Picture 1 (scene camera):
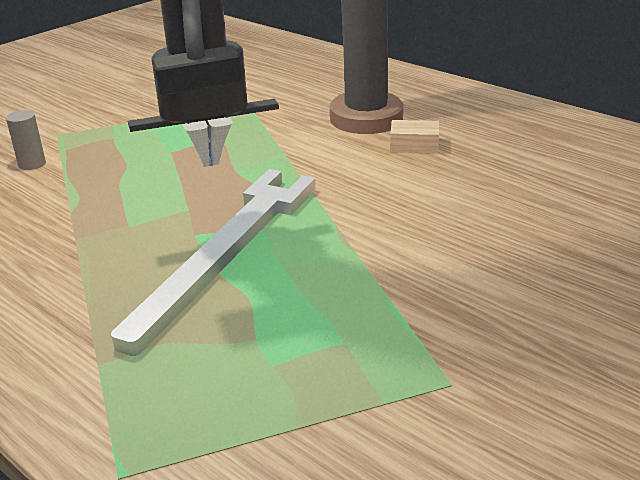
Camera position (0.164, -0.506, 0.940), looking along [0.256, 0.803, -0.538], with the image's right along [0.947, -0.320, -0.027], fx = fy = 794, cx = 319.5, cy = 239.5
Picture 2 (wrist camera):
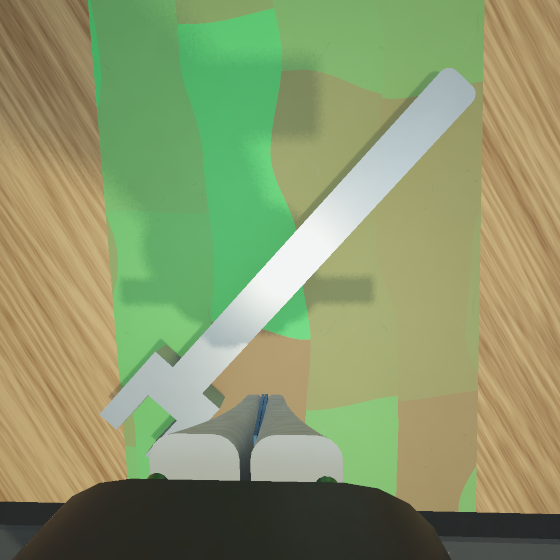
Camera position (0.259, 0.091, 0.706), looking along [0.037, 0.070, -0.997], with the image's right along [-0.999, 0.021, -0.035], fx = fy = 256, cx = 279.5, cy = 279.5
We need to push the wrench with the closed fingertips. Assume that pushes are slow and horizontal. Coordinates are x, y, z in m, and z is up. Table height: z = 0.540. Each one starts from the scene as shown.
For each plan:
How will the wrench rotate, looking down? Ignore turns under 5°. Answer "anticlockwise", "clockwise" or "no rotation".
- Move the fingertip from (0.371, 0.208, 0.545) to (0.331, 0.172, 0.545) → no rotation
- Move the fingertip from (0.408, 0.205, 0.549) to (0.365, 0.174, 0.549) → no rotation
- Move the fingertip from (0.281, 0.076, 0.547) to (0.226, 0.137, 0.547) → clockwise
